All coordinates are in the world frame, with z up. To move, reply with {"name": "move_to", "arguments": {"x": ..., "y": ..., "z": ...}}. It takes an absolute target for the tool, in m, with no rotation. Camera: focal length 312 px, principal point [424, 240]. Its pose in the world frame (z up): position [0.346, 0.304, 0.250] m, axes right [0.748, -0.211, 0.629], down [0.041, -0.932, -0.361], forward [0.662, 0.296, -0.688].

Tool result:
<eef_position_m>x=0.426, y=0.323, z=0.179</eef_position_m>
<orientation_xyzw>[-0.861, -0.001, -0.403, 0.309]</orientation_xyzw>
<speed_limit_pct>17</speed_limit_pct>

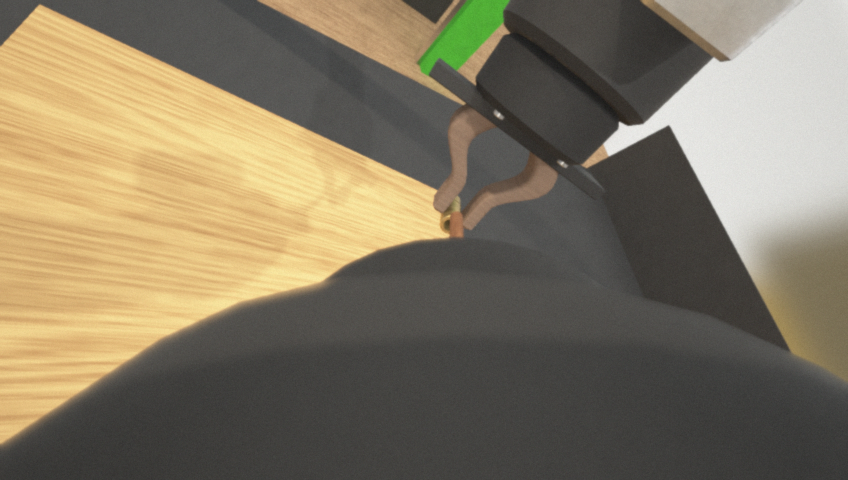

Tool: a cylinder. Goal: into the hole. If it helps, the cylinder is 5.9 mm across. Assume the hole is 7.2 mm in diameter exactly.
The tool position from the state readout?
x=0.426, y=0.323, z=0.179
